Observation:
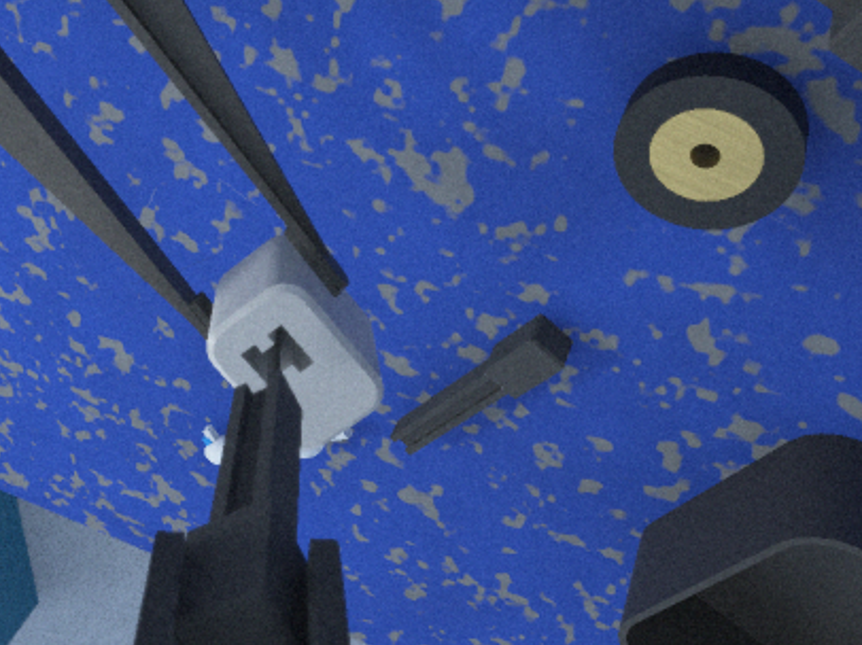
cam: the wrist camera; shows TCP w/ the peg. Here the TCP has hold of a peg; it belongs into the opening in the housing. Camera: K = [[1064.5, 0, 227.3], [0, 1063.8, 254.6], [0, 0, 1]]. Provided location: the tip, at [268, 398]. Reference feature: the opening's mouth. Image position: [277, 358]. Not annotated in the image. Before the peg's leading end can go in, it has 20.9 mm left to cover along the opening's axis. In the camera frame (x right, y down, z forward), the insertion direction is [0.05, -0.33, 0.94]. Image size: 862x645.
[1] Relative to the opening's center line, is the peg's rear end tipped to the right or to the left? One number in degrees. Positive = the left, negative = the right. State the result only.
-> 2

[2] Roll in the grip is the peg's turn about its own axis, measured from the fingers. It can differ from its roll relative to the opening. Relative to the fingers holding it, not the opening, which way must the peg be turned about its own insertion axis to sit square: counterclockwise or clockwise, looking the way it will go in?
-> Clockwise

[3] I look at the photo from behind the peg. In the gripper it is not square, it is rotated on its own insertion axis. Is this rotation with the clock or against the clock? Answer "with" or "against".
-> against

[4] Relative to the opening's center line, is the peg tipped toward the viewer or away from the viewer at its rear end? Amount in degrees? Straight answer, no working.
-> Toward, 3°

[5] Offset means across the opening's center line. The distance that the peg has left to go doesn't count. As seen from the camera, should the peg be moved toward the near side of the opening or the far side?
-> far

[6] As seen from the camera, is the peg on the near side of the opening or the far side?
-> near

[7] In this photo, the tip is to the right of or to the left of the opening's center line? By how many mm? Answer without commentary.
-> Left, 1.6 mm

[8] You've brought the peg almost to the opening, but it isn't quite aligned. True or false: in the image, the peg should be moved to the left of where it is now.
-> False

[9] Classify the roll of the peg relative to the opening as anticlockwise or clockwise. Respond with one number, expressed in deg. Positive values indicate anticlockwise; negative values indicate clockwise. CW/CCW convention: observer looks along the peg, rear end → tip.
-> -12

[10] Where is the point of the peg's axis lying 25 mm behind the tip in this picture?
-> [261, 456]

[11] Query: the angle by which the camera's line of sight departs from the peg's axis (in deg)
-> 24°

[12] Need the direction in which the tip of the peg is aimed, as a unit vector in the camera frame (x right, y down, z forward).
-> [0.08, -0.28, 0.96]

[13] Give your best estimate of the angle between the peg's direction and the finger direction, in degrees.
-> 6°

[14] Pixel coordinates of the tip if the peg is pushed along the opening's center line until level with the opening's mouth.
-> [270, 354]

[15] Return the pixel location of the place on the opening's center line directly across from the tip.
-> [276, 402]
